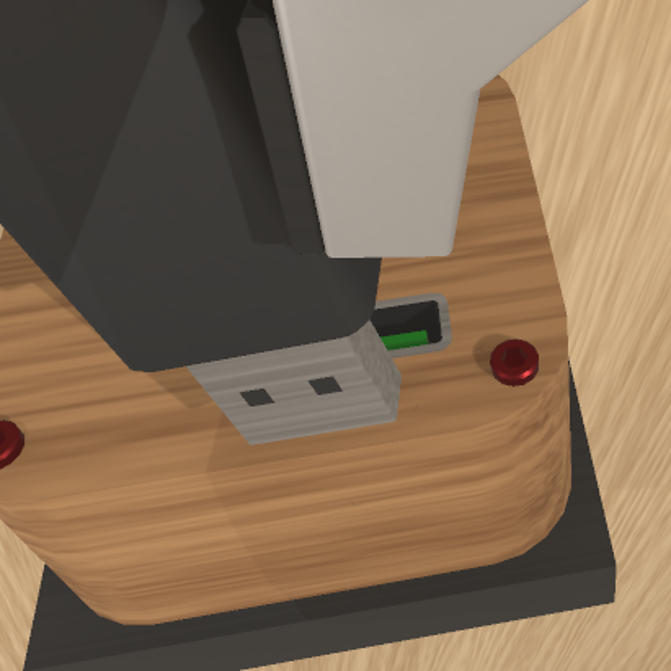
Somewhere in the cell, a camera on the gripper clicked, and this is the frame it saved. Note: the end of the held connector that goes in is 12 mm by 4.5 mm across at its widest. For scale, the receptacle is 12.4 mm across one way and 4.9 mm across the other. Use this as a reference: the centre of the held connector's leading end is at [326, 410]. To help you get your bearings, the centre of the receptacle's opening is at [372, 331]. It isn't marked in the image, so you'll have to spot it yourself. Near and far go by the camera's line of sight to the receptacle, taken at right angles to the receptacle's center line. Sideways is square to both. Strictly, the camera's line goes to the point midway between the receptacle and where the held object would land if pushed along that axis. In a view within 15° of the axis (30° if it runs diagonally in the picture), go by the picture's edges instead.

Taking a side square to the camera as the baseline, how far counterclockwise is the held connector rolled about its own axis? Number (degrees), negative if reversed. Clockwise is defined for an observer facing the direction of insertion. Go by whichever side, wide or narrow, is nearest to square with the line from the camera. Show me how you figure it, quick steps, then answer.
Across its leading end, its midline runs from [255, 422] to [400, 398]
Square to the camera, that would run from [259, 458] to [391, 364]
So it's rolled about 35° clockwise
So: -35

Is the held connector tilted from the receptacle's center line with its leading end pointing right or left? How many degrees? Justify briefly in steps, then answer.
Leading end at [326, 410]
30 mm back along its center line: [117, 108]
If it were straight, that would be at [215, 115]
The difference has a component of 97.2 px left
At about 19.05 px/mm, that's 97.2 / 19.05 = 5.1 mm
Its tail end leans asin(5.1 / 30) = 10° that way, so its leading end points right
So: 10 degrees right

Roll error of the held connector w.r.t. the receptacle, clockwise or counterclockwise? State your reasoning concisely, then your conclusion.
Across its leading end, its midline runs from [255, 422] to [400, 398]
Matched to the receptacle, that would run from [254, 431] to [400, 389]
So it's rolled about 8° clockwise
So: Clockwise

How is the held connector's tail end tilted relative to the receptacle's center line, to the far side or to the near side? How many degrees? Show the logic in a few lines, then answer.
Leading end at [326, 410]
30 mm back along its center line: [117, 108]
If it were straight, that would be at [215, 115]
The difference has a component of 43.7 px to the far side
At about 10.97 px/mm, that's 43.7 / 10.97 = 4.0 mm
Its tail end leans asin(4.0 / 30) = 8° that way, so its leading end points to the near side
So: 8 degrees to the far side

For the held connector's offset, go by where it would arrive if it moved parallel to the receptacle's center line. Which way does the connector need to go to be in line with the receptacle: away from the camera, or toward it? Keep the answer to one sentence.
It needs to go away from the camera.

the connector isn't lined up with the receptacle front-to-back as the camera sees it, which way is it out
forward, toward the camera
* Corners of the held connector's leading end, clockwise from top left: [261, 398], [402, 374], [397, 423], [249, 447]
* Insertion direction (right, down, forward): [0.05, 0.69, 0.72]
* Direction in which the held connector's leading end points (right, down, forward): [0.25, 0.71, 0.65]
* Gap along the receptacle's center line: 6.2 mm
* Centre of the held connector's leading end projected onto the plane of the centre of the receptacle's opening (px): [342, 450]
